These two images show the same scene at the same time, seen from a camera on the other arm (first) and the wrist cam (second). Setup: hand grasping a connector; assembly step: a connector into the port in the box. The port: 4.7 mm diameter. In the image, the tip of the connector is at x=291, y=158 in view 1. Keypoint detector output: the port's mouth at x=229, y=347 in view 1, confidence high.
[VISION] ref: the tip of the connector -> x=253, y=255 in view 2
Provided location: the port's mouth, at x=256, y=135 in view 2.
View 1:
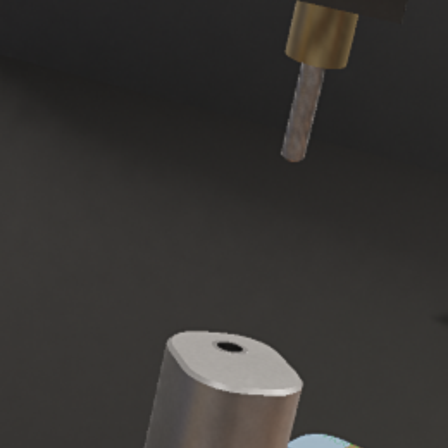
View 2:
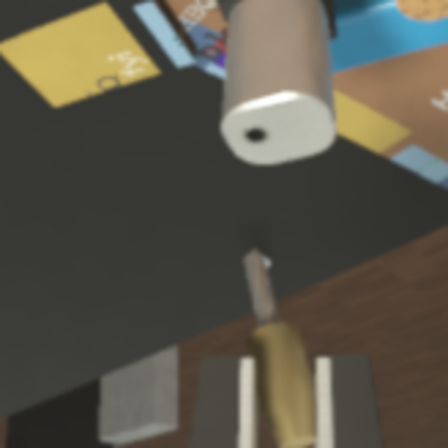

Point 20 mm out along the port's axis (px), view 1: x=254, y=239
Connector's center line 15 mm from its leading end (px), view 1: x=311, y=75
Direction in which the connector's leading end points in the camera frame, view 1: [-0.21, 0.89, 0.40]
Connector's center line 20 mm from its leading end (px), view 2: x=274, y=345
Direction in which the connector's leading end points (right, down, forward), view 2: [-0.21, -0.81, 0.55]
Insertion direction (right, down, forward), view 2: [0.00, -0.82, 0.57]
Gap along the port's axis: 35 mm
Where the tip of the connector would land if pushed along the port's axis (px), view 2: x=255, y=125
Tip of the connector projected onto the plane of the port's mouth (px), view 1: x=247, y=350

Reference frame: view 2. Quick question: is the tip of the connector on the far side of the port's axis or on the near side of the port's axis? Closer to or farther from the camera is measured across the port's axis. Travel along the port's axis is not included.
Near side

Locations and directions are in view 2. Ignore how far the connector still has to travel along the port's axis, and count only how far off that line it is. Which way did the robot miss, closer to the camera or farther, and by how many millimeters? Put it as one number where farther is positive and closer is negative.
-3 mm

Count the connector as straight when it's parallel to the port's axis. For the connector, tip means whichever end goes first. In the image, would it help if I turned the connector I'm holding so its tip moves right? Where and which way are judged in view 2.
Yes
